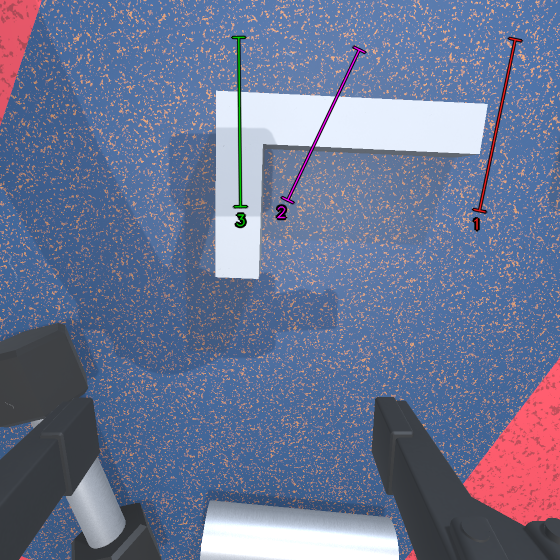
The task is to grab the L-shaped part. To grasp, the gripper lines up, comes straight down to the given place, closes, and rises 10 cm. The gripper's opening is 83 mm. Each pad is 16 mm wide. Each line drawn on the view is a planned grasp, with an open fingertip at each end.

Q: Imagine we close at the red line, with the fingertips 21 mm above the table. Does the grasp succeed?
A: No
